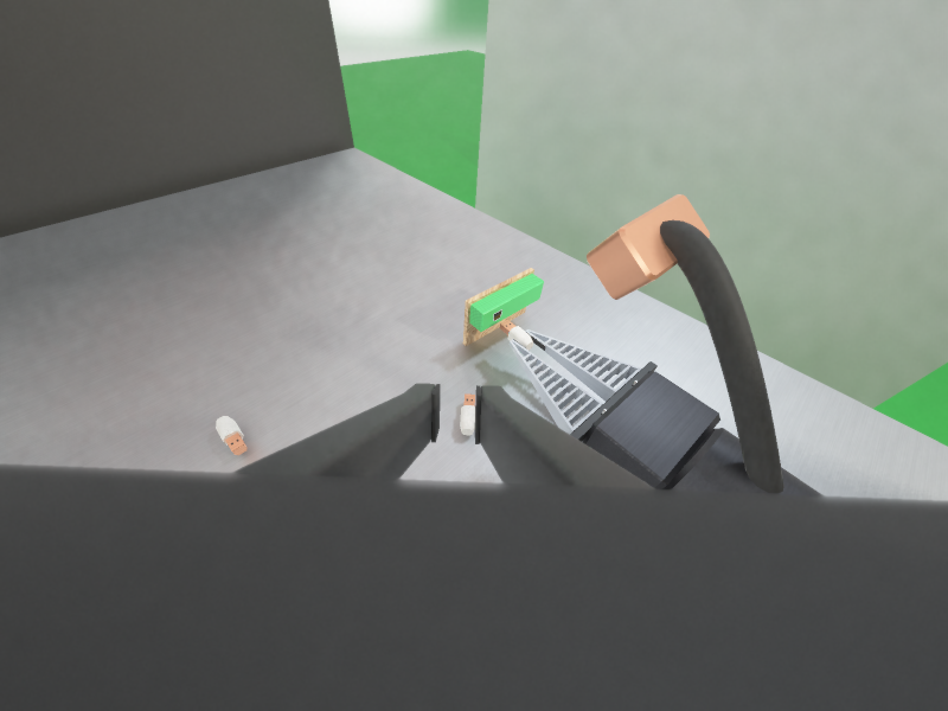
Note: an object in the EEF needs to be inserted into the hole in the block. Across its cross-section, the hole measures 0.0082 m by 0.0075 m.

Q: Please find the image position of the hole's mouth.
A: (497, 315)
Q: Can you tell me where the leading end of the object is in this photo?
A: (503, 324)
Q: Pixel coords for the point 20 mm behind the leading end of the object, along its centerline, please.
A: (519, 338)
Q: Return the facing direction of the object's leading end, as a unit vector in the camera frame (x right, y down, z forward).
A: [-0.59, -0.62, 0.51]
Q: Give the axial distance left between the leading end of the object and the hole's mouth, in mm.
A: 7.1
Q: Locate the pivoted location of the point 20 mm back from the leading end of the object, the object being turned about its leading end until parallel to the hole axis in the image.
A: (520, 338)
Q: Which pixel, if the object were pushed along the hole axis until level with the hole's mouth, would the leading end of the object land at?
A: (497, 319)
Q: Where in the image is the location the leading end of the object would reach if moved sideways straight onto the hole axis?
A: (503, 320)
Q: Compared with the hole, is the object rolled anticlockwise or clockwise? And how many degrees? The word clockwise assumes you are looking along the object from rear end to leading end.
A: Hard to tell from this view: somewhere between 36° clockwise and 20° anticlockwise. A closer look or another angle would help.
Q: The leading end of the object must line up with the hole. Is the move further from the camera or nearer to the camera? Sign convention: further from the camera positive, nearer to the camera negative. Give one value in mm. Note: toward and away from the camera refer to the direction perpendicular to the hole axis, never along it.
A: -3.7
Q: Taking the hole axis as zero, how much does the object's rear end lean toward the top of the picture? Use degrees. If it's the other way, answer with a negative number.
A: -2
